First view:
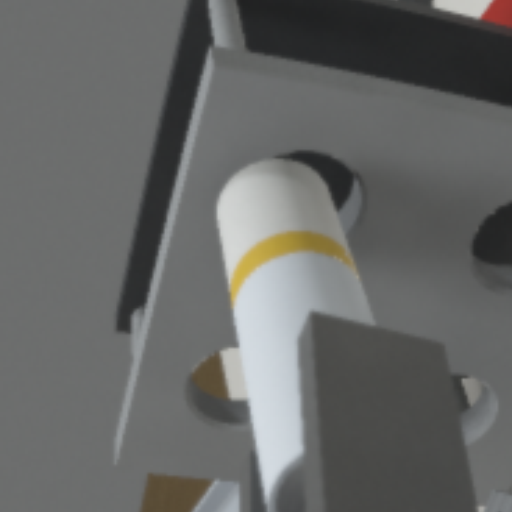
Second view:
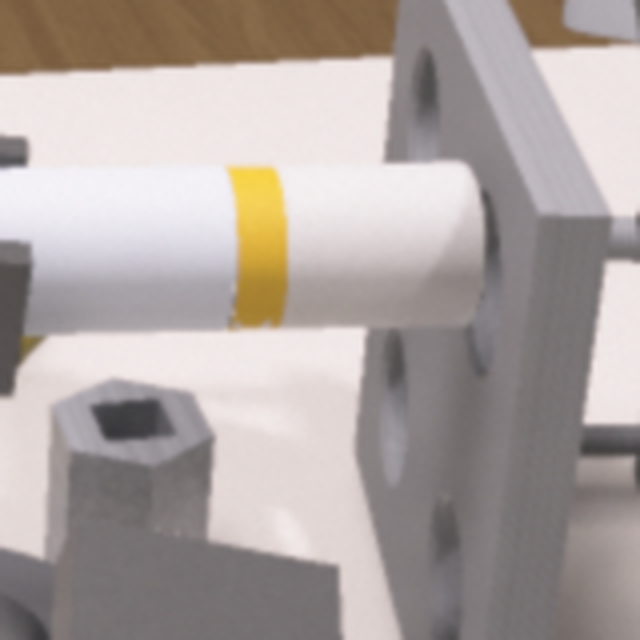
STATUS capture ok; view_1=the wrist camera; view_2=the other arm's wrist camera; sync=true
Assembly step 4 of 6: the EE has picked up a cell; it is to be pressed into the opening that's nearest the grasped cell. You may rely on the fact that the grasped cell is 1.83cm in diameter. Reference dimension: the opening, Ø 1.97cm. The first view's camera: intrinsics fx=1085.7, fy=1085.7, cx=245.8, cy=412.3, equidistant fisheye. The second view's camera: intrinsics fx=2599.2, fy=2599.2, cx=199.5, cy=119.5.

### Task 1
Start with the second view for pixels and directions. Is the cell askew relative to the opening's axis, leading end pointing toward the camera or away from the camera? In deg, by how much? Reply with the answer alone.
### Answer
away, 3°

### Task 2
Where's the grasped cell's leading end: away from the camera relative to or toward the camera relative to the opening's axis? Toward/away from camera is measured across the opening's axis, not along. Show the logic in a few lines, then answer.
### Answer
The second view: leading end at [466, 243], opening at [480, 283]
The first view: leading end at [274, 208], opening at [302, 206]
Let g be the gap along the axis, d the offset away from the second view's camera, and s the offset downward in the second view
s ≈ -4.4 mm
In the second view it looks 1.7 mm out along the axis: 0.98 g + 0.21 d = 1.7
In the first view it looks -0.7 mm out along the axis: 0.56 g + 0.83 d - 0.02 s = -0.7
Solving: g = 2.3 mm, d = -2.5 mm
=> toward

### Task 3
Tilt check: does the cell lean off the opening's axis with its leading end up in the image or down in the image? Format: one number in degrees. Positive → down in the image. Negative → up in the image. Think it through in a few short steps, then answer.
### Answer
Leading end at [466, 243]
30 mm back along its center line: [202, 248]
If it were straight, that would be at [200, 239]
The difference has a component of 9.7 px down in the image
At about 9.02 px/mm, that's 9.7 / 9.02 = 1.1 mm
Its tail end leans asin(1.1 / 30) = 2° that way, so its leading end points up in the image
=> -2

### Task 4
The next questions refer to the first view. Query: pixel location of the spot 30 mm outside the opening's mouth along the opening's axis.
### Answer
[329, 323]

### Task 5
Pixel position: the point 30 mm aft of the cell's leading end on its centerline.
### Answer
[302, 317]

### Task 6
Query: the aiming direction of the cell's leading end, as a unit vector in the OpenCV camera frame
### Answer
[-0.11, -0.65, 0.75]

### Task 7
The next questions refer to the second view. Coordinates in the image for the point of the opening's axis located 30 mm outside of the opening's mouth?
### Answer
[217, 279]

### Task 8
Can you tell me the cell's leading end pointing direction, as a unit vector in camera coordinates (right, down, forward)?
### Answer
[0.99, -0.01, 0.16]

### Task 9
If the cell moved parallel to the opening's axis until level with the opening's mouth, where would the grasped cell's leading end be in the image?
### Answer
[485, 244]

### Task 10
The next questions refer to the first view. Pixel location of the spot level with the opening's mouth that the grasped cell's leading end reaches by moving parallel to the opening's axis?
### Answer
[272, 201]
